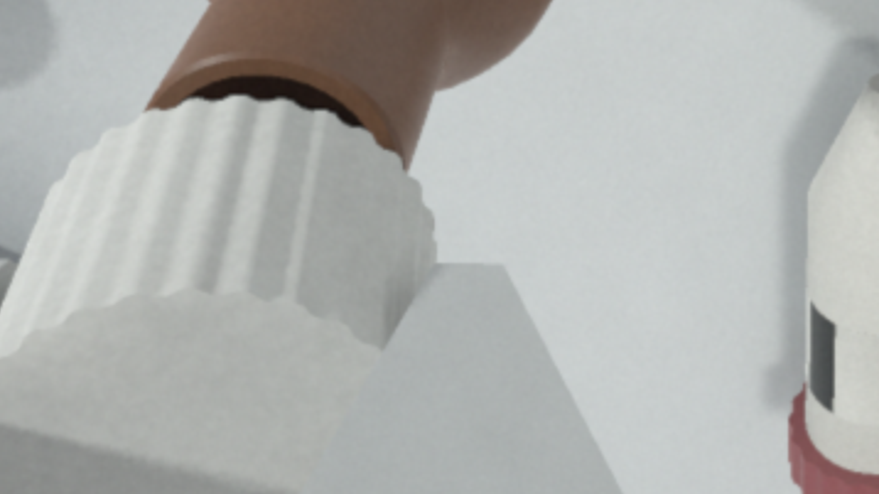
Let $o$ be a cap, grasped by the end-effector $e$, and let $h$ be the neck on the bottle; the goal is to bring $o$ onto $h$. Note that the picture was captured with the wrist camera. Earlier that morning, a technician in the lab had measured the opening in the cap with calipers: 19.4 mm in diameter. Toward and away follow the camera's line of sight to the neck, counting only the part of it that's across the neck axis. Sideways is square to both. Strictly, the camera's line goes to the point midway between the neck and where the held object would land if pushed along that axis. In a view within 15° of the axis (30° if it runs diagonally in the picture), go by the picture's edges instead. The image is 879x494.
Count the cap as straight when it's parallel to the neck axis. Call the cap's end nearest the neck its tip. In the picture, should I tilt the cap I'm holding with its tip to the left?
No

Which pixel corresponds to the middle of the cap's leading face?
[244, 250]

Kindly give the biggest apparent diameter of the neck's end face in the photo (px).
271

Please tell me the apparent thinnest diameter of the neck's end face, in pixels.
203

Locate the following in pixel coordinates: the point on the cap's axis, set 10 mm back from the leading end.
[218, 364]

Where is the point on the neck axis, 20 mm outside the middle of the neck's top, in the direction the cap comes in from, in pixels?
[168, 382]

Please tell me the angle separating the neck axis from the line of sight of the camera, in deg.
40

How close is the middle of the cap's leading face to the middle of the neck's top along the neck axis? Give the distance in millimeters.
8.2 mm

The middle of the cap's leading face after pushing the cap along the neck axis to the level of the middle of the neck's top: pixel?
[280, 170]
